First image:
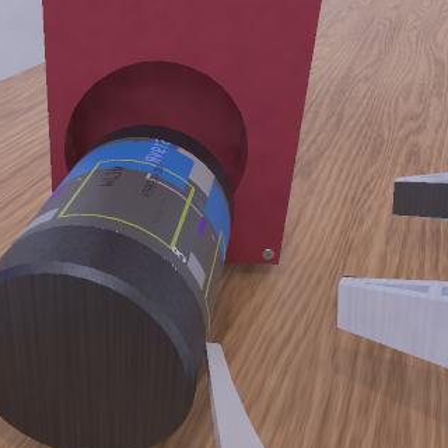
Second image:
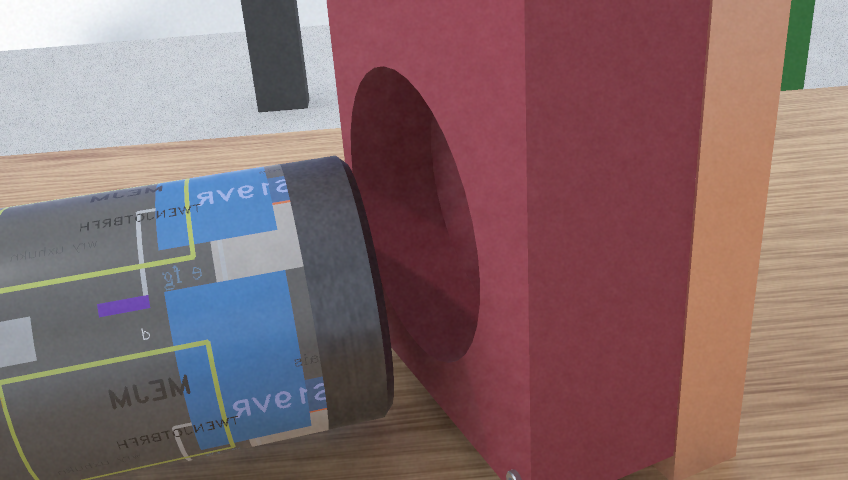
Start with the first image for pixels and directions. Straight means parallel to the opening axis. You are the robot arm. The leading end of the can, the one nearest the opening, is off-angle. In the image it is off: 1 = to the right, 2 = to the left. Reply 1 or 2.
1

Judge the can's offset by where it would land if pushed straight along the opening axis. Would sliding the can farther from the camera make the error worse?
Yes

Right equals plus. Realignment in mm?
1 mm

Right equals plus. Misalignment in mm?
-1 mm

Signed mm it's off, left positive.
1 mm
